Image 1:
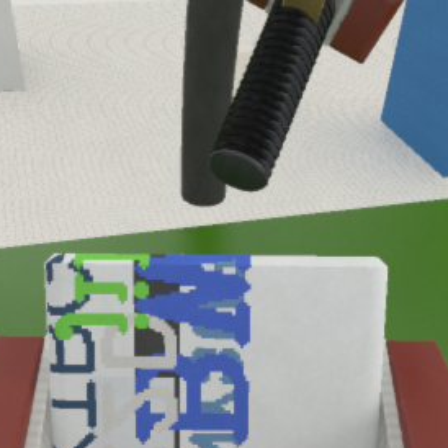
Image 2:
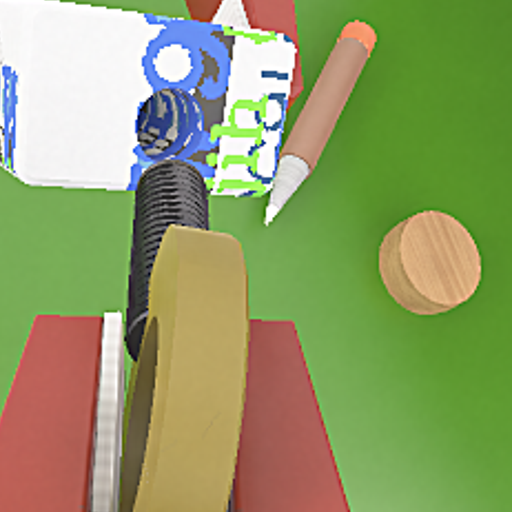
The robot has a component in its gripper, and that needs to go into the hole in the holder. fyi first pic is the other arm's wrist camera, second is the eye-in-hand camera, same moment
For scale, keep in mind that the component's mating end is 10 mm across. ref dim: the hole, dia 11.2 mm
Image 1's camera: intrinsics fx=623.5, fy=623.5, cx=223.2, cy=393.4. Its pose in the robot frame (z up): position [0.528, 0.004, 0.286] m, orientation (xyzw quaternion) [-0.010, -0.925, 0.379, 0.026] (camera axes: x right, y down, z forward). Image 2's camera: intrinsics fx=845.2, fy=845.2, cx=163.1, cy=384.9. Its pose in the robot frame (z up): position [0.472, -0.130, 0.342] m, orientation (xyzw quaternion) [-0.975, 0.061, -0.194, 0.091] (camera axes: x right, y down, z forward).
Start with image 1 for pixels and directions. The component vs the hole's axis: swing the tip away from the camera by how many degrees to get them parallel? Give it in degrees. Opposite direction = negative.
22

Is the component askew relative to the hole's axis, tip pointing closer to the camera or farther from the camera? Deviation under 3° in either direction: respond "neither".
Closer

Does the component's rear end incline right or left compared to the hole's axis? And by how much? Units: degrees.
Right, 20°

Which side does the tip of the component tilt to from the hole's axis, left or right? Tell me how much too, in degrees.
Left, 20°

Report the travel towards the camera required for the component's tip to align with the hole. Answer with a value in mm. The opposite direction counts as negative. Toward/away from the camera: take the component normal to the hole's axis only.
7.1

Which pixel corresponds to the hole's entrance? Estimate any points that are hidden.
(206, 258)

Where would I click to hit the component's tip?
(237, 173)

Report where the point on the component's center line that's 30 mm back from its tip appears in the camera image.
(301, 15)

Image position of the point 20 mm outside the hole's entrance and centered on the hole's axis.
(207, 110)

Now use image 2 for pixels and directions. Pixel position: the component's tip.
(171, 190)

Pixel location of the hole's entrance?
(170, 126)

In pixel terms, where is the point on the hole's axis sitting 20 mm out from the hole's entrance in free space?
(231, 147)

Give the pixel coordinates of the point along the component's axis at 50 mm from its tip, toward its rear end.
(167, 460)

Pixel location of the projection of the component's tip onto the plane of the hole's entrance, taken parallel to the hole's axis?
(137, 172)

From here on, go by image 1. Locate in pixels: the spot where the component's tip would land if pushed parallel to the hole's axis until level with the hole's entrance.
(236, 259)
